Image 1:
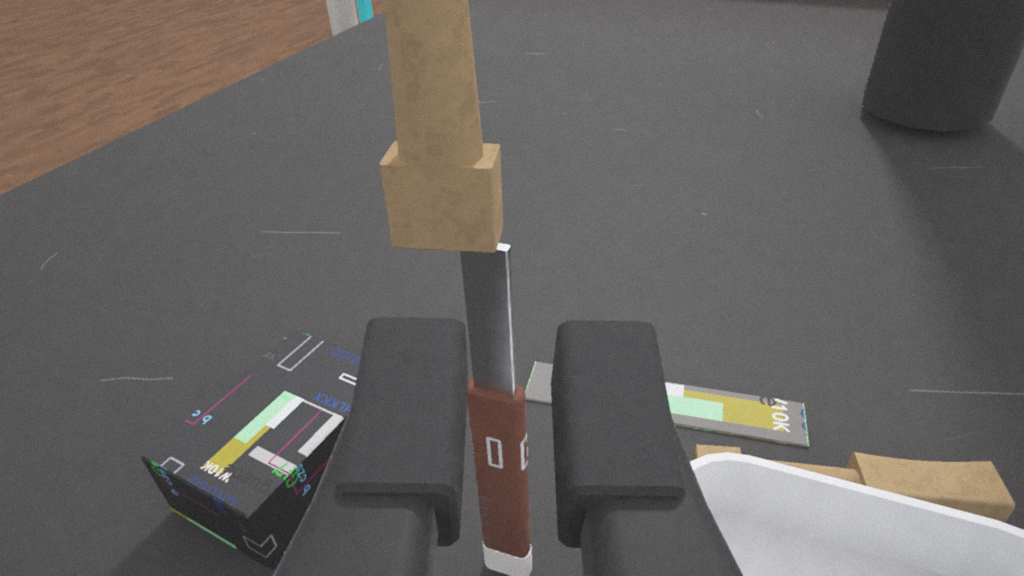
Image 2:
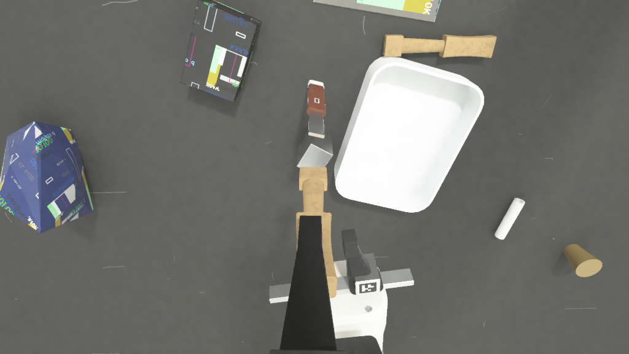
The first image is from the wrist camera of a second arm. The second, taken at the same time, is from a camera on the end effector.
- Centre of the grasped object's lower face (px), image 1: (449, 237)
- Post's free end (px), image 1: (484, 244)
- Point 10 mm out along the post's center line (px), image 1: (480, 197)
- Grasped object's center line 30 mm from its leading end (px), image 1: (429, 37)
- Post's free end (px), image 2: (316, 135)
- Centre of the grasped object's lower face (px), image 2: (313, 172)
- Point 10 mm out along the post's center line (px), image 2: (316, 142)
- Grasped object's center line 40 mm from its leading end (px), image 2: (313, 211)
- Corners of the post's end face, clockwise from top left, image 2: (308, 131), (324, 135), (323, 138), (308, 135)
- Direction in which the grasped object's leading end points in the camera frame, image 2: [-0.01, -0.50, 0.87]
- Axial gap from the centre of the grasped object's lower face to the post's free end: 14 mm
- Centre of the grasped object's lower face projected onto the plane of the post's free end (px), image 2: (313, 162)
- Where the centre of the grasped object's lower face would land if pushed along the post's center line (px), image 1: (456, 305)
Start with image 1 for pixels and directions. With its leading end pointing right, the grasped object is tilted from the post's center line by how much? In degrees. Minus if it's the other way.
-1
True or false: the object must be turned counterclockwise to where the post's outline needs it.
False
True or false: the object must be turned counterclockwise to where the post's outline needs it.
False
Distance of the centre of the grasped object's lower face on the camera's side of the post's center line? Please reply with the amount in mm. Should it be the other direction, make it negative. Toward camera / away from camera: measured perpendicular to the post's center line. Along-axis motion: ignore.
18
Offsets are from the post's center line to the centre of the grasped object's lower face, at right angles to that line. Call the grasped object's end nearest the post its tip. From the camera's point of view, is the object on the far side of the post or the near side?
The near side
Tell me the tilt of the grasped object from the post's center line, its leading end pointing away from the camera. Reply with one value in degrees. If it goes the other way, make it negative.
-1
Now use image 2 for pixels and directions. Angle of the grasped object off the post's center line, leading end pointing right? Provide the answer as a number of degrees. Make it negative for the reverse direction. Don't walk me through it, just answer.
-1
